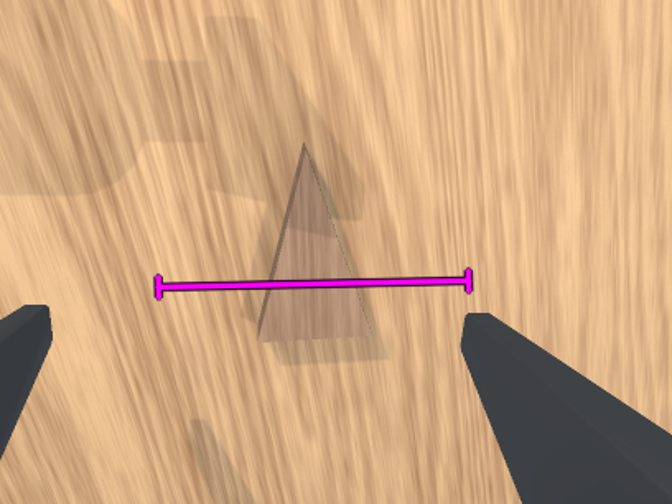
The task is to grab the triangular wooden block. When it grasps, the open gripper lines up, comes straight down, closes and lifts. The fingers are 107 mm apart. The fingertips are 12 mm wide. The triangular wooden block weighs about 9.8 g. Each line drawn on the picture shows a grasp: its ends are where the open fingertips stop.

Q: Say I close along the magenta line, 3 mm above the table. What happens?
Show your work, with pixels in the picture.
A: Open fingertips: (158, 287) and (468, 280)
Way in: clear.
The fingers overlap it by 10 mm from their tips.
Width at the pads: 33 mm
Once gripped, the pads press on it about 15° from head-on.
Weight: about 9.8 g
Center of mass: (310, 273), 6 mm horizontally from the middle of where it's gripped
The pads can hold that.
Answer: It's held firmly, and lifts cleanly.
